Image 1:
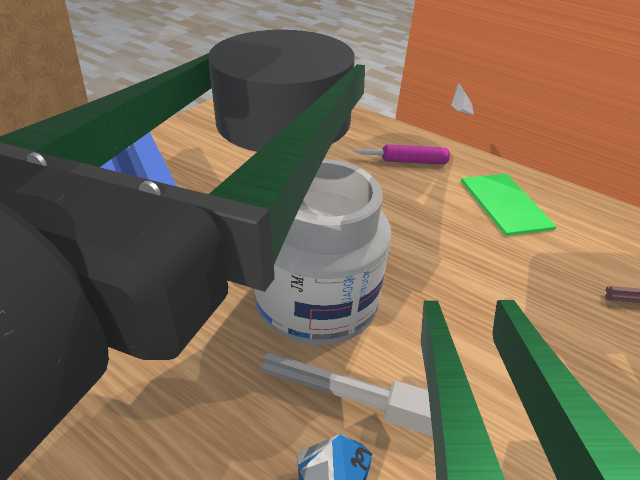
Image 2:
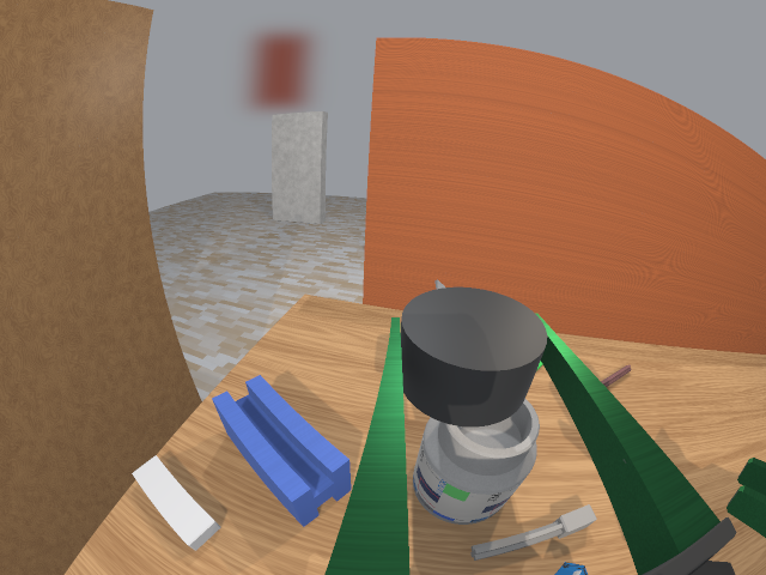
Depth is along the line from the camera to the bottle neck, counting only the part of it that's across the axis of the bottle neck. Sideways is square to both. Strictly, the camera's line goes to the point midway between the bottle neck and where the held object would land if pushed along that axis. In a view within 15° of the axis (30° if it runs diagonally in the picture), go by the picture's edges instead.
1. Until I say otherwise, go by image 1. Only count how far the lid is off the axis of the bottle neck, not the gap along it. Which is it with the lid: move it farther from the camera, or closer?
Move it closer to the camera, 8.3 mm.

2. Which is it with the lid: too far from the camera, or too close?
Too far from the camera, 8.3 mm.

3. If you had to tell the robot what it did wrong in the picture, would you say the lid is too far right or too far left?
I'd say it's too far left.

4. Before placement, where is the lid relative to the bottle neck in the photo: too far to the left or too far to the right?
It's too far to the left.

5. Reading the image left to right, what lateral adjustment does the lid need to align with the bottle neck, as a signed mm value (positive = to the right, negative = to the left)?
+18.9 mm

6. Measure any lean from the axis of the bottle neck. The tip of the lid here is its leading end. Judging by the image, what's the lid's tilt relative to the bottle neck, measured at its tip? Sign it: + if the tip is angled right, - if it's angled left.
2.5°

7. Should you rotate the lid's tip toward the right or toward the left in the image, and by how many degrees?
Toward the left, 2.5°
